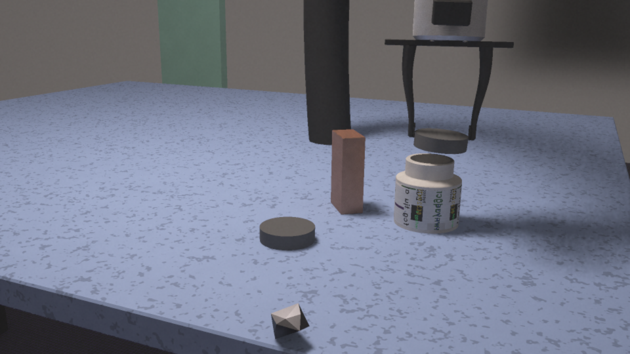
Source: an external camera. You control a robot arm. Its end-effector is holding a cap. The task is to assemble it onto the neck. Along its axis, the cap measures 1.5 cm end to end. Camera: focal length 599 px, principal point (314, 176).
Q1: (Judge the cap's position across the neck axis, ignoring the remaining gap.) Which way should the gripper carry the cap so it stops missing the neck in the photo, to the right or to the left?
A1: It should carry it to the left.
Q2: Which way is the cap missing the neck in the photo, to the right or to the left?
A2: It's missing it to the right.
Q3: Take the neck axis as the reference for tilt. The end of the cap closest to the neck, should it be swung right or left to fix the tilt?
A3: It should be swung right.
